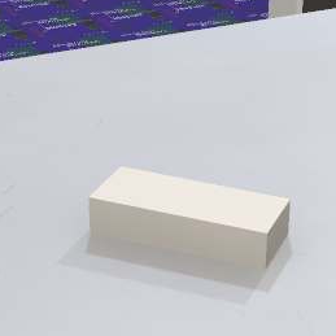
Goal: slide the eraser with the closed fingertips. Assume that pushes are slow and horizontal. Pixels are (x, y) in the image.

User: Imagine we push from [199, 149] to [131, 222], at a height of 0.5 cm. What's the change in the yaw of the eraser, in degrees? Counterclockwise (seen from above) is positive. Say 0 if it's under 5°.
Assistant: 48
